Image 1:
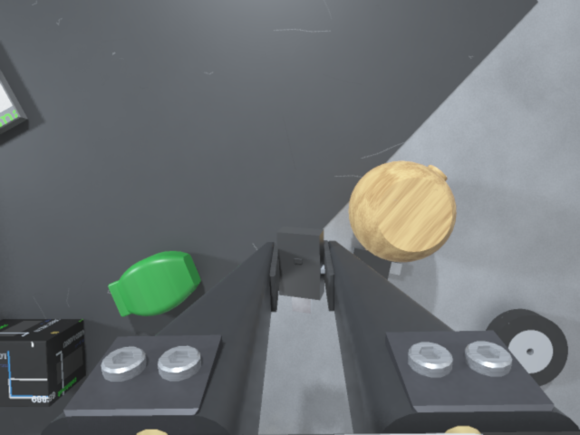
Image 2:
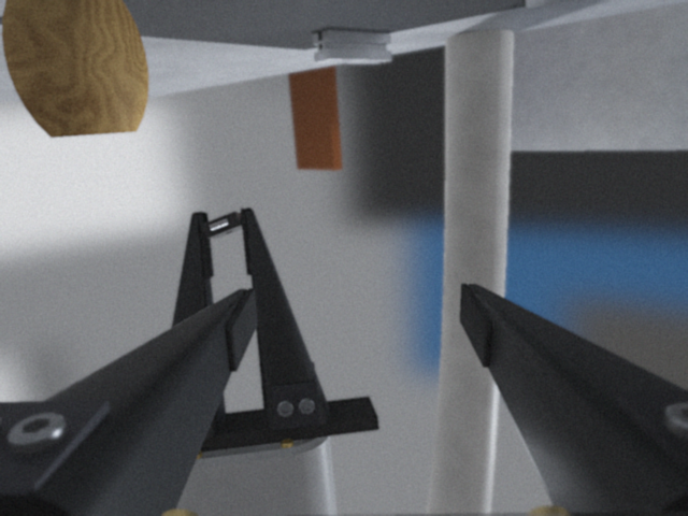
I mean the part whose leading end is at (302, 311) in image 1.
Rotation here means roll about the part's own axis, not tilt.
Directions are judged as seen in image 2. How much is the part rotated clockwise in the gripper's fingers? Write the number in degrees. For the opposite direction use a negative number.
-17
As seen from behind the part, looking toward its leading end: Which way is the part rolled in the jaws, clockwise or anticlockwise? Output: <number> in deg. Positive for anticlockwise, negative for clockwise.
-17
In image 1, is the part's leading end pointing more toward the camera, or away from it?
Away
